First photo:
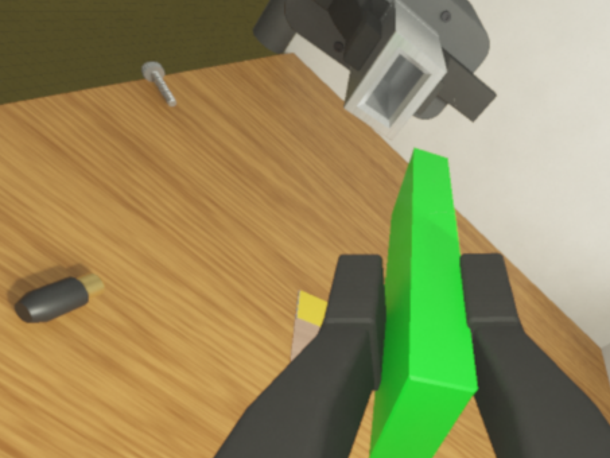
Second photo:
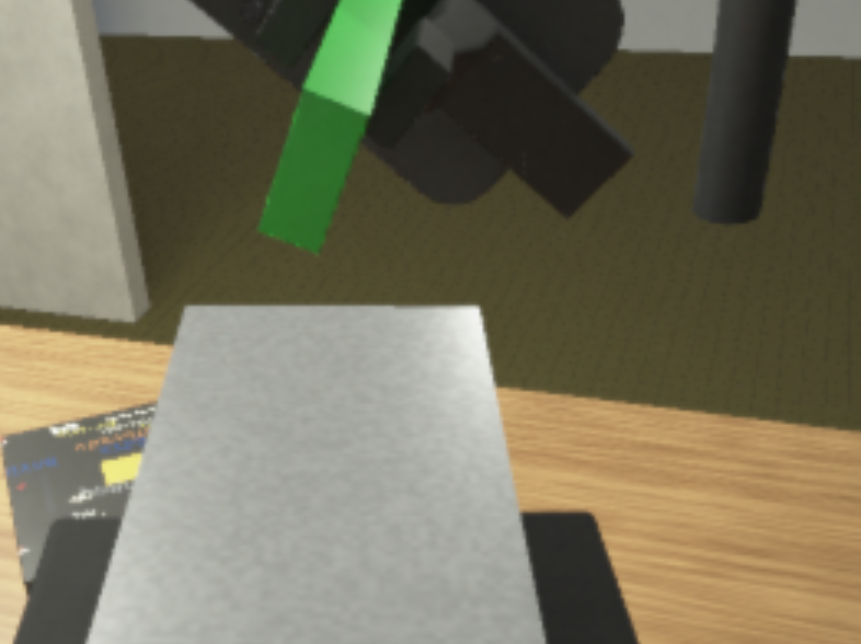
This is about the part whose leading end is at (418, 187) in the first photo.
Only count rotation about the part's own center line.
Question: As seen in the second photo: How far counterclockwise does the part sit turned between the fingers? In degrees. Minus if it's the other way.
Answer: 19

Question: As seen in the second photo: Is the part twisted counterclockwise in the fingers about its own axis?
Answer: Yes

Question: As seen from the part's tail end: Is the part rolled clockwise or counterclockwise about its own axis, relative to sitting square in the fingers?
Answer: Clockwise

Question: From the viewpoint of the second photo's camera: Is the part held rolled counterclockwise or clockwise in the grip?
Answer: Counterclockwise
